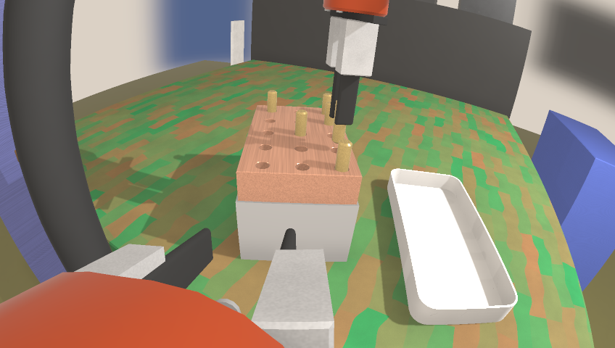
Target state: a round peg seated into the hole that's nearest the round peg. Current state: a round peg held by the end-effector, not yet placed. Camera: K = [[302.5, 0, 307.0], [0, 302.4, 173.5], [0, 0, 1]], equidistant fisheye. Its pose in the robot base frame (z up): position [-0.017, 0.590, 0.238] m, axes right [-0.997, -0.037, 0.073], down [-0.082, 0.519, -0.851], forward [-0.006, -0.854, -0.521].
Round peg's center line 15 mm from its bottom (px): [339, 127]
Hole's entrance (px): [336, 150]
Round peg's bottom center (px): [337, 141]

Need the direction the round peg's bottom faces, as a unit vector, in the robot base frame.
[-0.01, 0.00, -1.00]
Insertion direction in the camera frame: [-0.07, 0.85, 0.52]

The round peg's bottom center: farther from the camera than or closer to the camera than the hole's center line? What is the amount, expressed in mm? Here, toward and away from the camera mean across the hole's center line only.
Can't tell exactly from this view: probably between 4.0 mm closer and 6.0 mm farther. I'd look again from closer, or from another side.
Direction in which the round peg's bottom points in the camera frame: [-0.06, 0.85, 0.52]
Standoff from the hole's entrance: 9.4 mm

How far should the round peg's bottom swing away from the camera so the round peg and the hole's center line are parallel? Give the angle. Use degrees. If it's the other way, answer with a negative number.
0

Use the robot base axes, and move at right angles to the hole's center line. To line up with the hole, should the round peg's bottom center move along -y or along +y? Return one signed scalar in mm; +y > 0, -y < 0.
0.0
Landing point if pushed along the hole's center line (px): [336, 150]

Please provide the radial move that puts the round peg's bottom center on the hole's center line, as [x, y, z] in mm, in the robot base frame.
[0.0, 0.0, 0.0]

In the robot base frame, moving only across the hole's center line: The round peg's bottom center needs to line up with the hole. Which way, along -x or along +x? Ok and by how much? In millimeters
0.0 mm
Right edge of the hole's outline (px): [342, 151]
